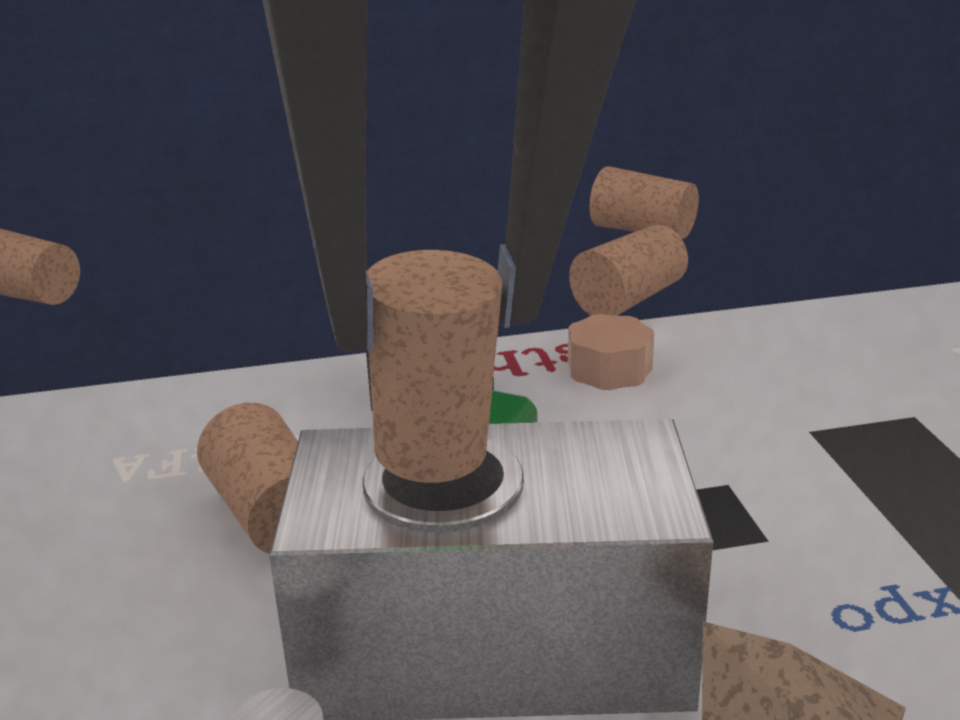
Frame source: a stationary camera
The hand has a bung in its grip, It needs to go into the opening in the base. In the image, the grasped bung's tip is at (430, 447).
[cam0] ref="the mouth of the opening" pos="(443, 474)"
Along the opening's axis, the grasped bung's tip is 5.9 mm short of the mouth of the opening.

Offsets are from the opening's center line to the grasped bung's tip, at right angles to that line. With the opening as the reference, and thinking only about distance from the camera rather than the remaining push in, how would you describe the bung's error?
Further from the camera than the target
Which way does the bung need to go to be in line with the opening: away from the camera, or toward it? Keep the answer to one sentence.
It needs to go toward the camera.
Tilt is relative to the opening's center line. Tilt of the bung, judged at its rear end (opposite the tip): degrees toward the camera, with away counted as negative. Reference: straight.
4°
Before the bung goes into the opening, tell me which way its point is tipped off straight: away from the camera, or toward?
Away
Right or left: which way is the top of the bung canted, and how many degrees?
Right, 4 degrees
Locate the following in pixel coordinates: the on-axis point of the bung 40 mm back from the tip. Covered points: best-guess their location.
(433, 282)
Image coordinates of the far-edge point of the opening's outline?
(440, 441)
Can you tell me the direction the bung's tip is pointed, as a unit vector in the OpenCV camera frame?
[-0.04, 0.85, 0.53]
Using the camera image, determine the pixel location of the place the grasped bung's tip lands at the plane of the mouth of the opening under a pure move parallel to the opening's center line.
(431, 470)
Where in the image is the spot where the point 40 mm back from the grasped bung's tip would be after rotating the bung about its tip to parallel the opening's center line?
(420, 277)
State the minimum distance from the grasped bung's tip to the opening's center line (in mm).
3.0 mm
